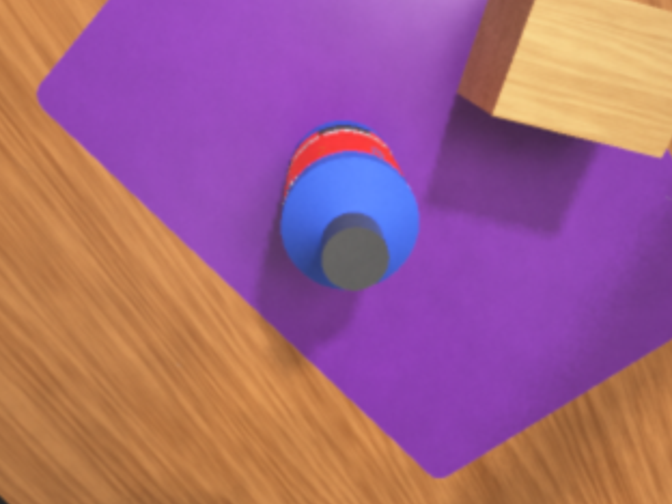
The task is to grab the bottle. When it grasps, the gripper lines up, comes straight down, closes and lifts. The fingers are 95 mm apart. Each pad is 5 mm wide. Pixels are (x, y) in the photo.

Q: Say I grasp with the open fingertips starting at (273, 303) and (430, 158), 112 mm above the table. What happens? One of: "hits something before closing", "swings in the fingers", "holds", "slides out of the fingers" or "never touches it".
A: holds
